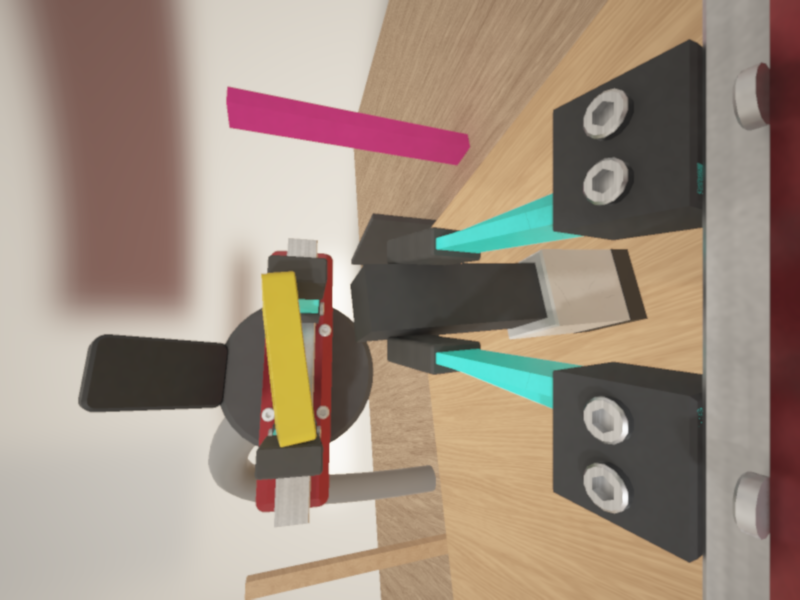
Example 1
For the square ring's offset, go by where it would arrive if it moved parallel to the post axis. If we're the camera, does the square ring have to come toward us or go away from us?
toward us

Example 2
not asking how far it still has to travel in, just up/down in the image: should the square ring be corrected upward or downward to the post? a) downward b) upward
b

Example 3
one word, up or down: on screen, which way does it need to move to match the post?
up

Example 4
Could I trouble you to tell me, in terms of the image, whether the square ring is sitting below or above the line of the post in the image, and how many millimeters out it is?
Below, 12.5 mm

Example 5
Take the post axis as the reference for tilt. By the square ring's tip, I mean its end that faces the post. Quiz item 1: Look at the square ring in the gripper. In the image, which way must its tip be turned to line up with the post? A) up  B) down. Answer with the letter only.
B

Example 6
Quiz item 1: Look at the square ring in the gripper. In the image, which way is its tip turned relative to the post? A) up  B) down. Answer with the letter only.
A

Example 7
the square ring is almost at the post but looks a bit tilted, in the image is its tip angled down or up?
its tip is angled up.
